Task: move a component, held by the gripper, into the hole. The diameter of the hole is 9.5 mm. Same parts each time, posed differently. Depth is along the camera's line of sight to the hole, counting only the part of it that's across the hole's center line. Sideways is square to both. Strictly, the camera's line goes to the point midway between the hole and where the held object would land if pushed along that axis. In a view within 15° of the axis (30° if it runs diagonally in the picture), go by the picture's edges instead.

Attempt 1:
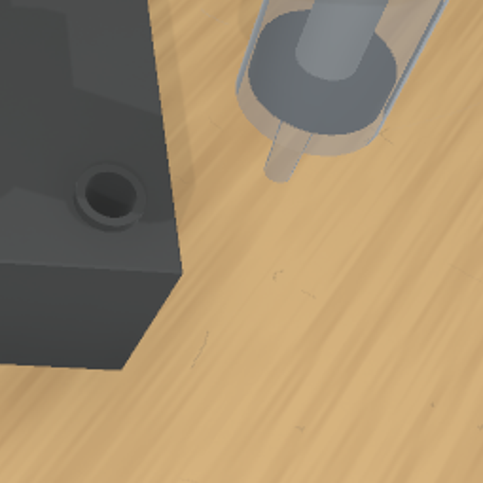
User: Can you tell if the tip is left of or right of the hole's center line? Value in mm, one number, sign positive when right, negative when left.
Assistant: +23
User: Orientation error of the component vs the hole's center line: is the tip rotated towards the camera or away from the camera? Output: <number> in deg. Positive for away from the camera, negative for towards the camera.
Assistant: -2
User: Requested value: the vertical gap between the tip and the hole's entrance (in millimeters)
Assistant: 7 mm

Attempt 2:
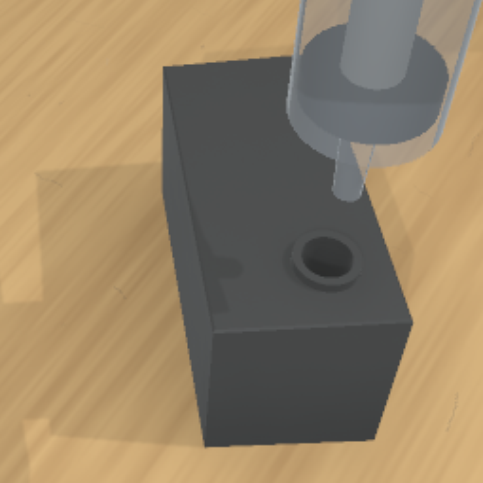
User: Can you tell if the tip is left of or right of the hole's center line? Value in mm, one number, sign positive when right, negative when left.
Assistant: +1
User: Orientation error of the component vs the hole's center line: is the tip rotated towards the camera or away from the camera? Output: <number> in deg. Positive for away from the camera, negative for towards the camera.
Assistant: 0
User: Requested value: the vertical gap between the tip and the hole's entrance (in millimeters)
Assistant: 23 mm

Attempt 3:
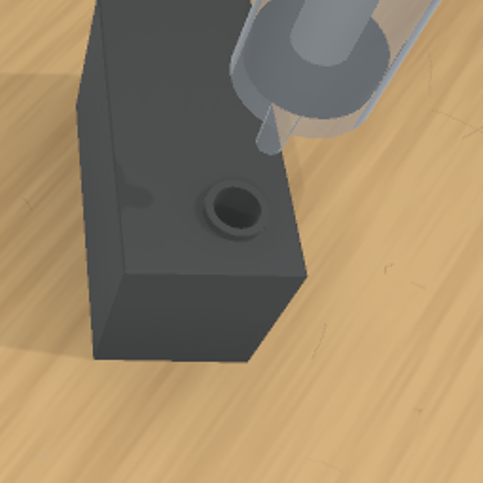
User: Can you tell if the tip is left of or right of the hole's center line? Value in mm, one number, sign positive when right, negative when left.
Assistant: 0
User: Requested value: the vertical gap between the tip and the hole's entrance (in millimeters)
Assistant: 24 mm

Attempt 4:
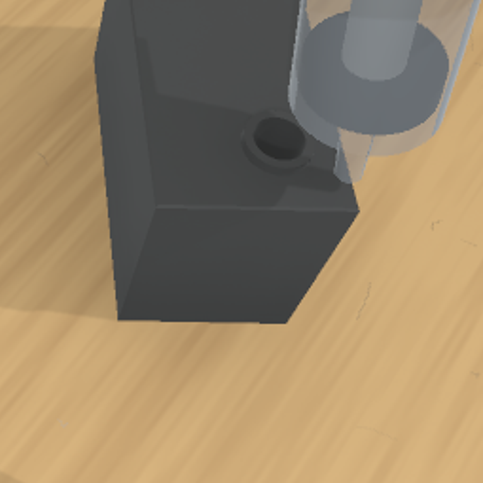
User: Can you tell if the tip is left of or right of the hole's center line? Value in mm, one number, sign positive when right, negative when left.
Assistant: +13
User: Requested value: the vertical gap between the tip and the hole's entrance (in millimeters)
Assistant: 1 mm
